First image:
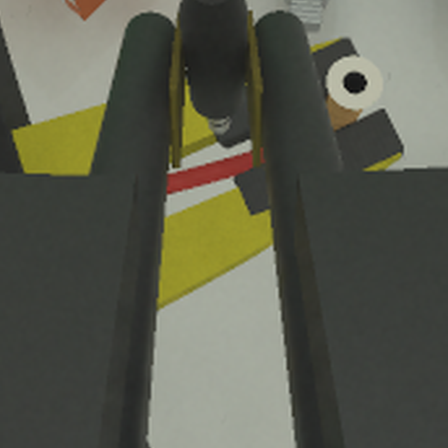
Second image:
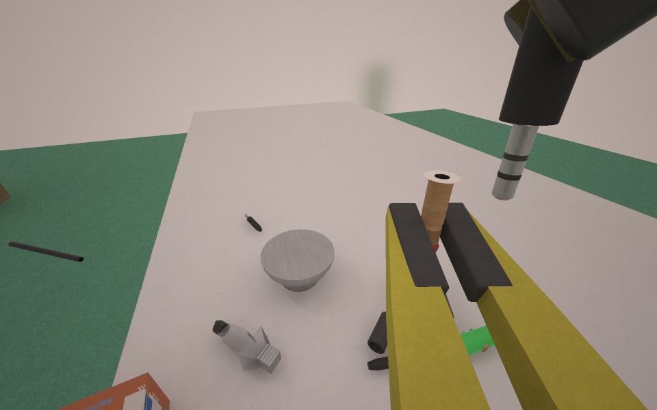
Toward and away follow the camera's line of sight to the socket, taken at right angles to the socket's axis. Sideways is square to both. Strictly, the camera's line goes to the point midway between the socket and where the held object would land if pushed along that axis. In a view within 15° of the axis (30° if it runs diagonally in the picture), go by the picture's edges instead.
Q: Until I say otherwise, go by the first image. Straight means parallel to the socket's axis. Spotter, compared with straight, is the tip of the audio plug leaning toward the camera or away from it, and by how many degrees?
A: Toward the camera, 2°
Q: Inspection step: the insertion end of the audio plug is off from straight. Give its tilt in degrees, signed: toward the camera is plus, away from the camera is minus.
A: 2°
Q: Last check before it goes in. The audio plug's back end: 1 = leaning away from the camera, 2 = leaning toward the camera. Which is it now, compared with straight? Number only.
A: 1
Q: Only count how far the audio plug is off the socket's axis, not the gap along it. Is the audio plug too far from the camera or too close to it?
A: Too close to the camera, by 15.1 mm.
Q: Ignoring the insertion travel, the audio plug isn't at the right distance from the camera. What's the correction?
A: Move it farther from the camera.
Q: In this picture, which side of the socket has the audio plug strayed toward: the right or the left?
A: It has strayed toward the left.
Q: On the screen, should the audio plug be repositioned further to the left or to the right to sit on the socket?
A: It should be repositioned further to the right.
